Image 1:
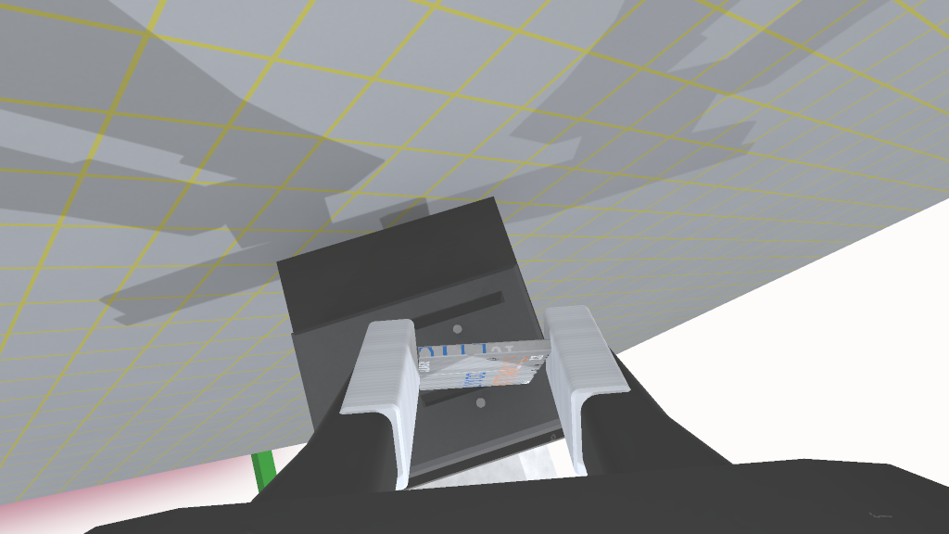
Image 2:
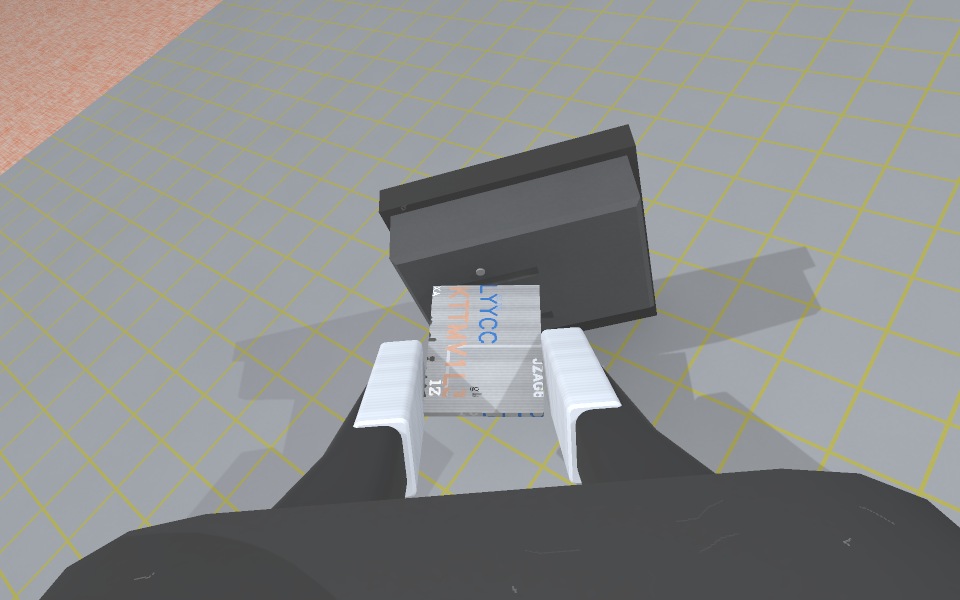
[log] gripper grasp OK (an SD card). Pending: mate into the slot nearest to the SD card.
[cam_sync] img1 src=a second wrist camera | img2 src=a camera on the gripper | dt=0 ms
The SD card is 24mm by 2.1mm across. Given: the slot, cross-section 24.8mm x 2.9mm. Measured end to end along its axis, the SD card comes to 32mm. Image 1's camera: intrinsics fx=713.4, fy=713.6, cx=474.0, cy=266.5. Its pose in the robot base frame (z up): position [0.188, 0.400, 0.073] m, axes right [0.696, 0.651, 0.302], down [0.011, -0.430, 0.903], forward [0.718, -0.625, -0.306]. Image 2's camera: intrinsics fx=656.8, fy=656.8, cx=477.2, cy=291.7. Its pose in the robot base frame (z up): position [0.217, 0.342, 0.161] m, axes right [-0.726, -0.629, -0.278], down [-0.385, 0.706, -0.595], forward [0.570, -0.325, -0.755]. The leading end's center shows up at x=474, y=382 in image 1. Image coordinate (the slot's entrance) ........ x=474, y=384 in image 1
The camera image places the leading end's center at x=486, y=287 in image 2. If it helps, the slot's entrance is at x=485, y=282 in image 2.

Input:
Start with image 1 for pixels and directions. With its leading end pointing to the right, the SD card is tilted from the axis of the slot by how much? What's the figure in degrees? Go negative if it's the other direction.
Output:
-5
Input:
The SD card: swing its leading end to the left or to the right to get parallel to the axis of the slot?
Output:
Right
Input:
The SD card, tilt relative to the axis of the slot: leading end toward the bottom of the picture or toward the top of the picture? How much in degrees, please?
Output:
2 degrees down
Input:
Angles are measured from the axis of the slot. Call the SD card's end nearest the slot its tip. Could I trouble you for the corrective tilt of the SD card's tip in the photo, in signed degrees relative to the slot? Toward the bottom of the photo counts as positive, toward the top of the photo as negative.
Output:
-2°
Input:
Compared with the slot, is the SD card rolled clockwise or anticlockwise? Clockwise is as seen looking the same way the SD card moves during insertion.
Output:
Clockwise
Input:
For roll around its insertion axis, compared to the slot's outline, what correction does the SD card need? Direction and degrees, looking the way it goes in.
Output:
Counterclockwise 13°
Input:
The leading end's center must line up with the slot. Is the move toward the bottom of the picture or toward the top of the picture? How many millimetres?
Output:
0.3 mm down
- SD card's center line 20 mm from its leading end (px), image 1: x=480, y=362
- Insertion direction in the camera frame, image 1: [0.02, 0.31, 0.95]
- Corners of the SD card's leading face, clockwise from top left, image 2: x=433, y=285, x=539, y=284, x=539, y=290, x=434, y=290
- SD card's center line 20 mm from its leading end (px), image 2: x=484, y=362
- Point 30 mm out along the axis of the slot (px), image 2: x=495, y=397
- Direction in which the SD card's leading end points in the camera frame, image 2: [0.03, -0.79, 0.61]
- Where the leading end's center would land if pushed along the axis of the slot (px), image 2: x=485, y=283
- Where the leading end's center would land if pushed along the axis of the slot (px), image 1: x=474, y=383
